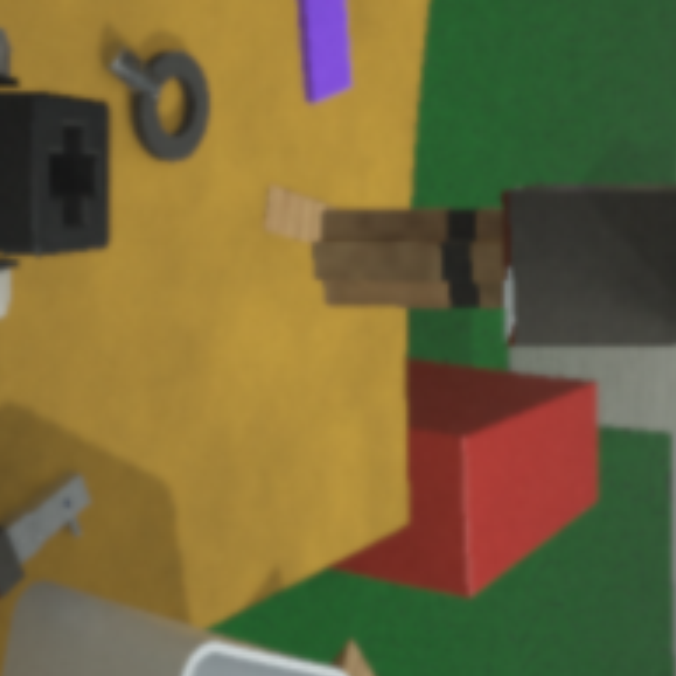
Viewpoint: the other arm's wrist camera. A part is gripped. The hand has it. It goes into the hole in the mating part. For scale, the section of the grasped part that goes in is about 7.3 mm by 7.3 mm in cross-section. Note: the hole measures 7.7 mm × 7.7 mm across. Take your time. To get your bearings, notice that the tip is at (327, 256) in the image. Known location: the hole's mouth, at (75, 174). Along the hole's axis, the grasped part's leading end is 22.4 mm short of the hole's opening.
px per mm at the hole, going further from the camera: 6.2
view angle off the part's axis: 70°
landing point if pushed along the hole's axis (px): (93, 248)
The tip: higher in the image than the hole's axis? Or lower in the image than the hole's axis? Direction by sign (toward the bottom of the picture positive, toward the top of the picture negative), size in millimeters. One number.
+5.9
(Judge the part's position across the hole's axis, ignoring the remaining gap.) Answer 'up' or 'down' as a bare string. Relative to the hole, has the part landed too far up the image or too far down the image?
down
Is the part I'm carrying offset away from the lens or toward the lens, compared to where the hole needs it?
It's offset away from the lens.
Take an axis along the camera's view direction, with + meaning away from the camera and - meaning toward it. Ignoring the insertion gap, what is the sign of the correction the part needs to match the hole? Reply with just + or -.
-
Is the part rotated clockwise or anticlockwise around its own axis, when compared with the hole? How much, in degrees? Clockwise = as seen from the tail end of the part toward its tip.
anticlockwise, 1°
